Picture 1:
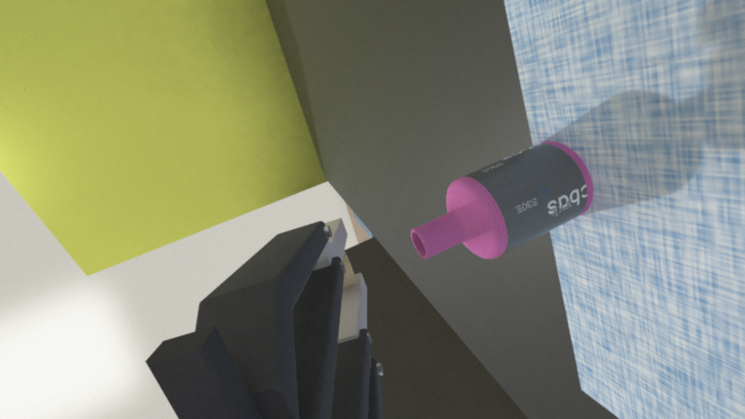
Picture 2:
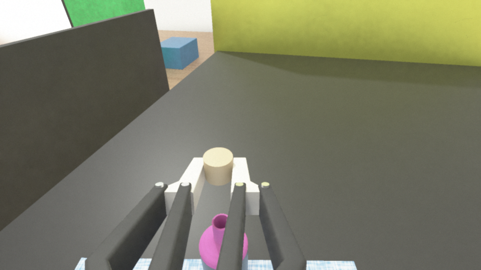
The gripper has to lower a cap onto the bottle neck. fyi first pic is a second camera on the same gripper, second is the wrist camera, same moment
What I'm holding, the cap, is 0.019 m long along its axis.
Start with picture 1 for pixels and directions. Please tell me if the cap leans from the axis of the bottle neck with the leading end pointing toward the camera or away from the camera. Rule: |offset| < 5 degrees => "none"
none
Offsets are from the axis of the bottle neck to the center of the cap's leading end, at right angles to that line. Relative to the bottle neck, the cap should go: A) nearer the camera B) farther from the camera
A
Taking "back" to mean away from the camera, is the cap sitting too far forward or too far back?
too far back
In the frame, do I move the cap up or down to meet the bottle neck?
down
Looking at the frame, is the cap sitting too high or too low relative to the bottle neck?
Too high
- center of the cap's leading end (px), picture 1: (347, 262)
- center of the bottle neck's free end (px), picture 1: (418, 244)
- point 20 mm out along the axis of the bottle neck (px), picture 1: (380, 262)
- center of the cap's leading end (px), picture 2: (219, 175)
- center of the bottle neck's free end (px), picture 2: (221, 221)
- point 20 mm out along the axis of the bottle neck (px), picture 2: (219, 204)
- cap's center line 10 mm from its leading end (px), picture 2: (218, 165)
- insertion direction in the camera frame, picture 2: [0.01, 0.82, 0.57]
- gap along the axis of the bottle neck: 32 mm
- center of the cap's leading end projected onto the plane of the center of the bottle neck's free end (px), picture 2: (221, 202)
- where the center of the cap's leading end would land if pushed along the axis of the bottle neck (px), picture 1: (403, 236)
